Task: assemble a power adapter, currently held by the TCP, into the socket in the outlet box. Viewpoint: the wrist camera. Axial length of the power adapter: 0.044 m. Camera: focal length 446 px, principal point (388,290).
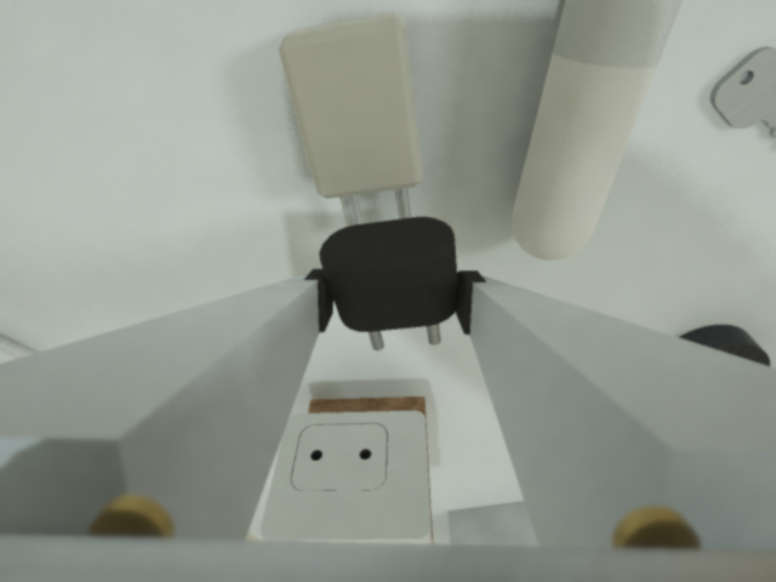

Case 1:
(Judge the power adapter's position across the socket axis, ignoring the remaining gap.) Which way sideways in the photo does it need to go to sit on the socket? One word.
left

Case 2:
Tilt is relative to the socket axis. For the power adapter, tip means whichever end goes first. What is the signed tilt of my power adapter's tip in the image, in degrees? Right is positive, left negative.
6°

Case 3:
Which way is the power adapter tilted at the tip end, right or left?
Right

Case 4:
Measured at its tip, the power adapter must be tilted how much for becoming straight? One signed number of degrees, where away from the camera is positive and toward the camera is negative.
-5°

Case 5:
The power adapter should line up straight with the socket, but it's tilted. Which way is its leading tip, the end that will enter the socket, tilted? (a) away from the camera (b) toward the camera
a

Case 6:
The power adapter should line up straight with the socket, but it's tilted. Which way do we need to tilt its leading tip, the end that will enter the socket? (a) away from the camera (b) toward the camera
b

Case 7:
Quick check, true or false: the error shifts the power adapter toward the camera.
False

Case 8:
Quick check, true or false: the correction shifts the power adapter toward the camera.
True

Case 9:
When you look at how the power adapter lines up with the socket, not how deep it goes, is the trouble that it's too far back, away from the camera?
Yes
